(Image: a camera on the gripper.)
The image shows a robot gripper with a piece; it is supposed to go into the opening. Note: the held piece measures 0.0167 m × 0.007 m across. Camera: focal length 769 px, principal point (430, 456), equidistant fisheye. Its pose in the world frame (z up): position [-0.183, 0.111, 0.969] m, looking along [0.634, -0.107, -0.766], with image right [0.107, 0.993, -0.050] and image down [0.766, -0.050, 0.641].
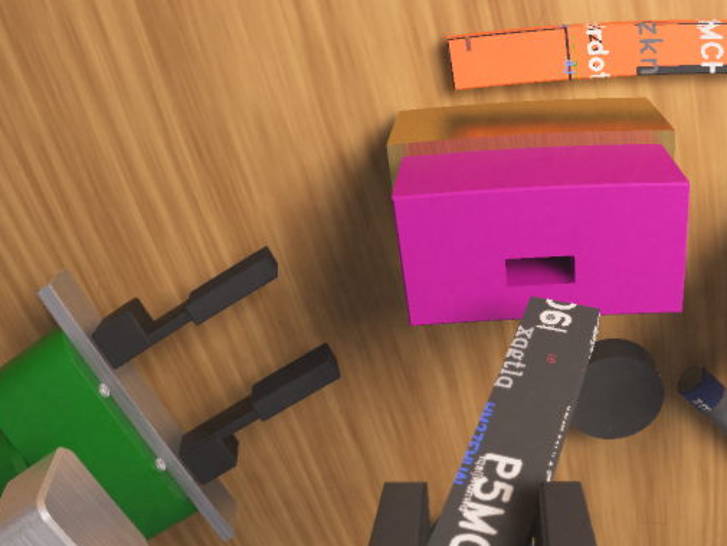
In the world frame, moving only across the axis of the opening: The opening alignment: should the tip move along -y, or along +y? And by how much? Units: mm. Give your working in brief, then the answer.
Move right ≈ -4.1 mm, along [-0.13, 0.99, 0.00]
Move to the far side ≈ -3.3 mm, along [0.99, 0.13, 0.00]
y: -4.1 × 0.99 + -3.3 × 0.13 = -4.5 mm
Final answer: 4.5 mm -y
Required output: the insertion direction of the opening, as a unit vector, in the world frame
[0.00, 0.00, -1.00]
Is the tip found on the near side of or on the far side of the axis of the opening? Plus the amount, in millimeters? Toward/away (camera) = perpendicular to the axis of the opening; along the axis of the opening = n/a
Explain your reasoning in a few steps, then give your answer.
Tip at (564, 313), opening at (540, 271)
Gap along the axis ≈ 17.7 mm
Pushed straight in, it lands at (558, 279)
Its miss has a component of 11.3 px to the far side
Scale that way ≈ 3.47 px/mm
Offset = 11.3 / 3.47 = 3.3 mm
Final answer: 3.3 mm to the far side
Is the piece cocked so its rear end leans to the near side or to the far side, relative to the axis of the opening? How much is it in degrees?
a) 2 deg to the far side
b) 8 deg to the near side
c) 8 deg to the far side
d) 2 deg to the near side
c
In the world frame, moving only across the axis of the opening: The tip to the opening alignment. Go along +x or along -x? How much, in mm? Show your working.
Move right ≈ -4.1 mm, along [-0.13, 0.99, 0.00]
Move to the far side ≈ -3.3 mm, along [0.99, 0.13, 0.00]
x: -4.1 × -0.13 + -3.3 × 0.99 = -2.7 mm
Final answer: 2.7 mm -x
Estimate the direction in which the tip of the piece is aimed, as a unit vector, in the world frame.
[-0.18, 0.31, -0.93]
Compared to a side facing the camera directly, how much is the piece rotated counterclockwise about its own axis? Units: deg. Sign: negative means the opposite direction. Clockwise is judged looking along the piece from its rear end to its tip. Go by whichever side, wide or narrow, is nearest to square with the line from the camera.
13
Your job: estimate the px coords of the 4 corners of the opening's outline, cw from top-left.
(505, 259), (574, 255), (575, 283), (506, 286)
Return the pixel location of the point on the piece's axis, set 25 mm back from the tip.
(539, 385)
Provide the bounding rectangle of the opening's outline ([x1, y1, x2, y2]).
[505, 255, 575, 286]
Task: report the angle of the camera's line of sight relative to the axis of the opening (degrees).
26
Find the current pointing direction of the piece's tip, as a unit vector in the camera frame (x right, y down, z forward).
[0.34, -0.75, 0.57]
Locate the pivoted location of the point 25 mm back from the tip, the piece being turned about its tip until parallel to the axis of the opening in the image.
(575, 370)
